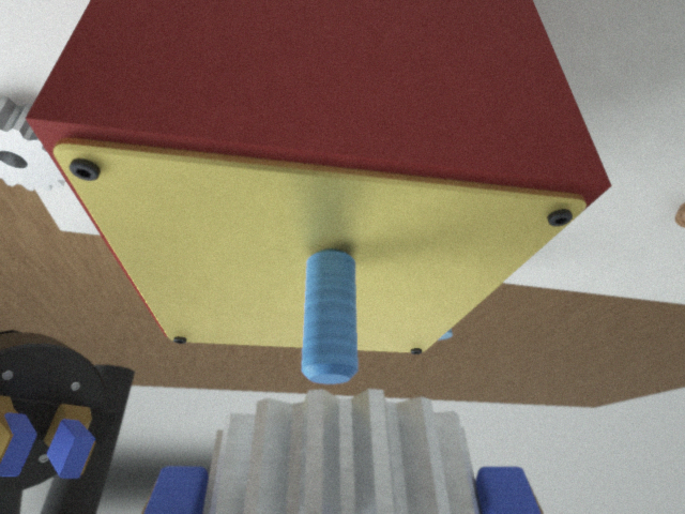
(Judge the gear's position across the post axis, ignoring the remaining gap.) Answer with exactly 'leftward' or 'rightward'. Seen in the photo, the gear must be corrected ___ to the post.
leftward

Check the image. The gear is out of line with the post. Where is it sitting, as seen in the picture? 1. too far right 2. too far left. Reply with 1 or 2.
1

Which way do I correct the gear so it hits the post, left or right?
left

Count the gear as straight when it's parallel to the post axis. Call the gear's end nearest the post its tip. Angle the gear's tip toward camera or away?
toward

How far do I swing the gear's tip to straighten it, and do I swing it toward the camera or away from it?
11°, toward the camera

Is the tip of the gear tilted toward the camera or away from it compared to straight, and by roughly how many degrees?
Away from the camera, 11°
